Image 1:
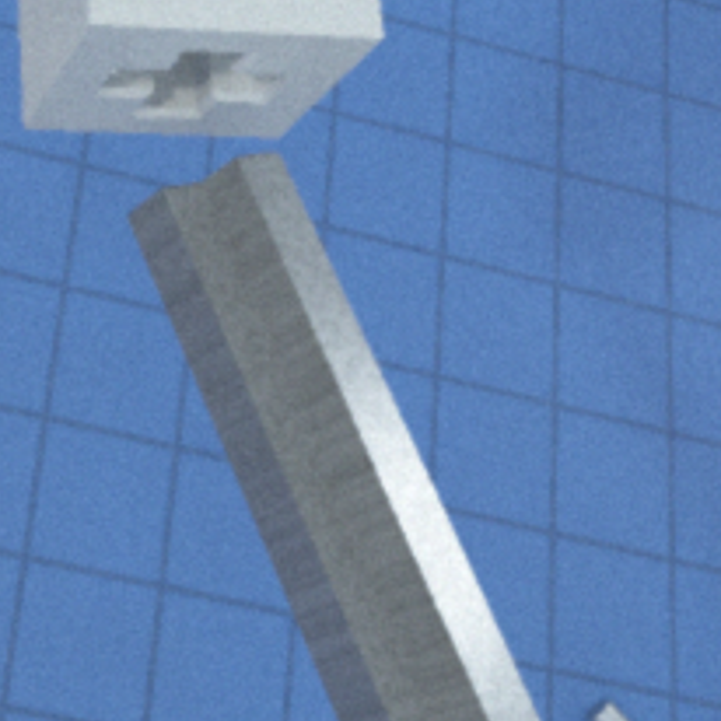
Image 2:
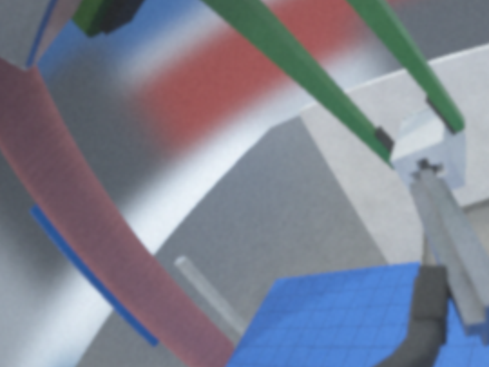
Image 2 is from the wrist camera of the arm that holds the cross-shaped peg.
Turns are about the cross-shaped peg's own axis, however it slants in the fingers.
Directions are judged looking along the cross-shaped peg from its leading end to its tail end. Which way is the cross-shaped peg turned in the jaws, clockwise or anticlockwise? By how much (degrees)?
0°
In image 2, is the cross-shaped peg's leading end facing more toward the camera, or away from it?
Away
